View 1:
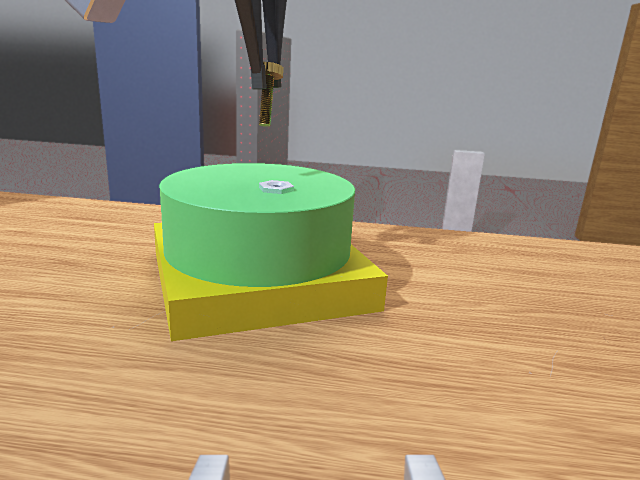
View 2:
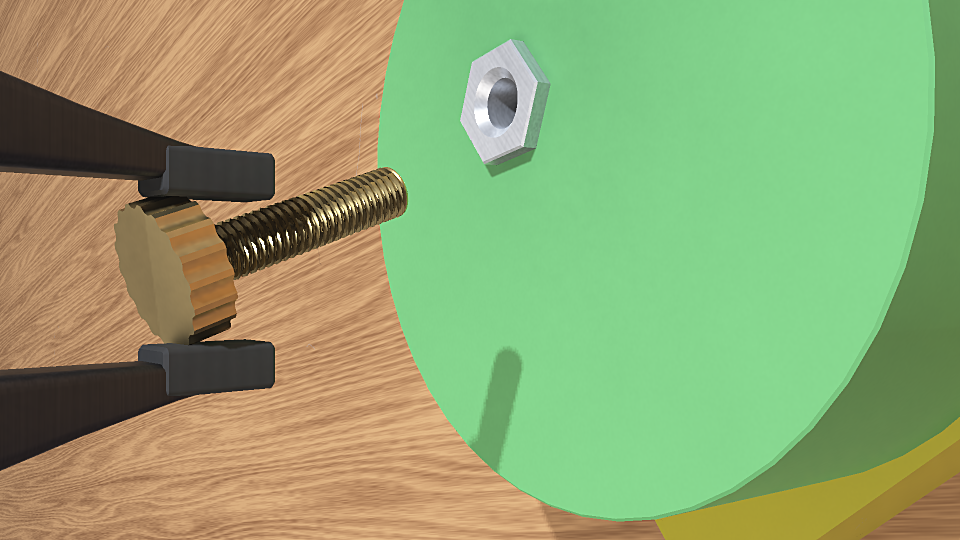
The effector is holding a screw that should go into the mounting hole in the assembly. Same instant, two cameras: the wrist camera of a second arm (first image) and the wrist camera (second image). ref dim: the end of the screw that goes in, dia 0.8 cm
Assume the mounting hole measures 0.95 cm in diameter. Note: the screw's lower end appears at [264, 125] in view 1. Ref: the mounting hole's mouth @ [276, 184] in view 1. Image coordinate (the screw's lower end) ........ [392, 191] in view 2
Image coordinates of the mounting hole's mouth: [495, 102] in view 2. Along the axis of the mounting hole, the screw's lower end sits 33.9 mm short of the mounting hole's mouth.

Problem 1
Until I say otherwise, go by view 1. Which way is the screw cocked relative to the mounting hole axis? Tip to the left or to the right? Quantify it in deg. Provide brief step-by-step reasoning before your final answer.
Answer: Tip at [264, 125]
30 mm back along its center line: [268, 80]
If it were straight, that would be at [265, 78]
The difference has a component of 2.7 px to the right
At about 1.53 px/mm, that's 2.7 / 1.53 = 1.8 mm
Its rear end leans asin(1.8 / 30) = 3° that way, so its tip points to the left
=> Left, 3°
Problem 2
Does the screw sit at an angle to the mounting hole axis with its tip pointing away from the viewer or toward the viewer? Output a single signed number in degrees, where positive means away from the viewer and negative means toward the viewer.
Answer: -19
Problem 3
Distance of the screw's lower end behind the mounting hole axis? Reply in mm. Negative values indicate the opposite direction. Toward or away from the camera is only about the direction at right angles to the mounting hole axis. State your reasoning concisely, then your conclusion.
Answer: View 1: tip at [264, 125], mounting hole at [276, 184]
View 2: tip at [392, 191], mounting hole at [495, 102]
Let g be the gap along the axis, d the offset away from view 1's camera, and s the offset to the right in view 1
s ≈ -8.4 mm
In view 1 it looks 38.9 mm out along the axis: 0.97 g + 0.24 d = 38.9
In view 2 it looks 15.0 mm across the axis (down is positive): 0.8 d + 0.6 s = 15.0
Solving: g = 33.9 mm, d = 25.0 mm
=> +25.0
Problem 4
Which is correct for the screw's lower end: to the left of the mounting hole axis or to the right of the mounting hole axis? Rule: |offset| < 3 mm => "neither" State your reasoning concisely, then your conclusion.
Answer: Tip at [264, 125], mounting hole at [276, 184]
Gap along the axis ≈ 33.9 mm
Pushed straight in, it lands at [264, 175]
Its miss has a component of 12.6 px to the left
Scale that way ≈ 1.5 px/mm
Offset = 12.6 / 1.5 = 8.4 mm
=> Left
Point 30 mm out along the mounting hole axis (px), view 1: [277, 137]
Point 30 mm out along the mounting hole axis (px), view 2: [353, 84]
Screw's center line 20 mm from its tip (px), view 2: [281, 231]
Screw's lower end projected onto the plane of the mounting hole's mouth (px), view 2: [561, 200]
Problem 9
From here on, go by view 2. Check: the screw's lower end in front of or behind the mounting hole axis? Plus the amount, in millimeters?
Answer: In front, 21.0 mm
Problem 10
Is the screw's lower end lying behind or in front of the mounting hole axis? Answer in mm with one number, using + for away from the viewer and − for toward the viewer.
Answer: -21.0
